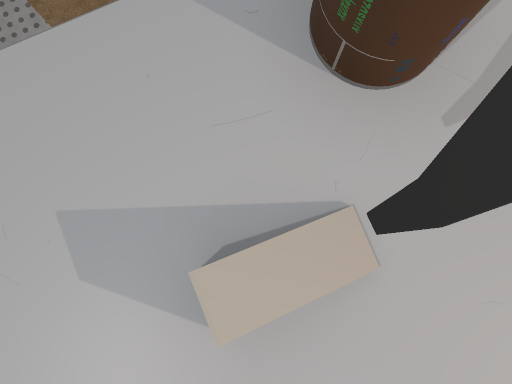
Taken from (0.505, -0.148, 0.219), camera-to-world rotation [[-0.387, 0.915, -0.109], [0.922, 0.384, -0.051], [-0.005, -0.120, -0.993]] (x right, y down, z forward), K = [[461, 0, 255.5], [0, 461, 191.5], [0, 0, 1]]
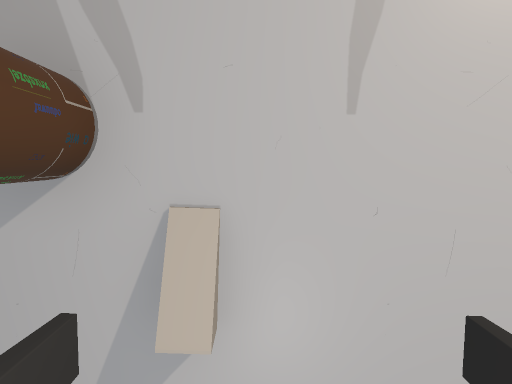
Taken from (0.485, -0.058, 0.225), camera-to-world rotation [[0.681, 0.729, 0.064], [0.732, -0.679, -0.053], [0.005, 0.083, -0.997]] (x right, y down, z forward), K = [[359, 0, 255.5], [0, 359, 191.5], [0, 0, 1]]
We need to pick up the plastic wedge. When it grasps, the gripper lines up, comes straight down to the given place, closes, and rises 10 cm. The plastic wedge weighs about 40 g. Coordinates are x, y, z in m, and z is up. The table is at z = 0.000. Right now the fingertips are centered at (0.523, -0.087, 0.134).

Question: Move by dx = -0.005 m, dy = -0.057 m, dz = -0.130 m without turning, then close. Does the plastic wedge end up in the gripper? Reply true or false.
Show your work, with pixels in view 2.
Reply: Open fingertips: (109, 293) and (270, 294)
Their height above the table: 0.004 m
Way in: clear.
The fingers overlap it by 0.023 m from their tips.
Width at the pads: 0.031 m
Once gripped, the pads press on it head-on.
Weight: about 40 g
Center of mass: (190, 290), 0.005 m horizontally from the middle of where it's gripped
The pads can hold that.
Answer: true
